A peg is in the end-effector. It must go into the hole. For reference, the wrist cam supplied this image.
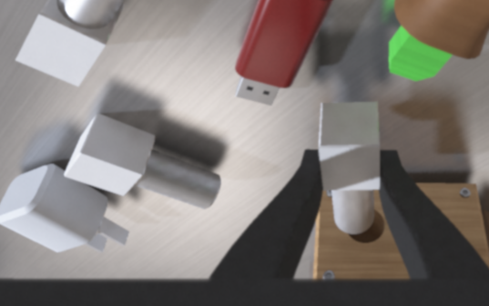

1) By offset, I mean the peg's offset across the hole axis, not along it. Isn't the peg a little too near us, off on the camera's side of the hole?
Yes
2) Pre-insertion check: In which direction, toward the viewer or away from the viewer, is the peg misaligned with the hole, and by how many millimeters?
Toward the viewer, 4 mm
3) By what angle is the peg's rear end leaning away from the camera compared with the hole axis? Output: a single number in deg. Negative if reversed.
1
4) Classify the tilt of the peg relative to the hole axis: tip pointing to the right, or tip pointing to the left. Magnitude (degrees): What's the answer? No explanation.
right, 3 deg
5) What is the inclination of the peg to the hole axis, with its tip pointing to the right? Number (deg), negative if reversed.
3
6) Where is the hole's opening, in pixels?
[365, 224]
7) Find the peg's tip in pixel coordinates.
[354, 217]
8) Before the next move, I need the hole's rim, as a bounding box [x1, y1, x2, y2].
[345, 207, 384, 243]
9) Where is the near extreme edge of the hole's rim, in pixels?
[364, 243]
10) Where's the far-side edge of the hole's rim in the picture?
[365, 206]
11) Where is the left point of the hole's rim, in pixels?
[345, 223]
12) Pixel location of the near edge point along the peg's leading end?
[353, 232]
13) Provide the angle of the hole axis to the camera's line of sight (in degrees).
29 deg
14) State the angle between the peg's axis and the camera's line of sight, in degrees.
31 deg
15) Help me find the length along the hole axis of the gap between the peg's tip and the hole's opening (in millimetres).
12 mm
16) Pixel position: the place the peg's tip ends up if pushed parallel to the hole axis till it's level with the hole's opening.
[353, 233]
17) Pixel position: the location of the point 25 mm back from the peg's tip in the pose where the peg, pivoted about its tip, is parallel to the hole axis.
[355, 177]
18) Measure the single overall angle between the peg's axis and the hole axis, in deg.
3 deg
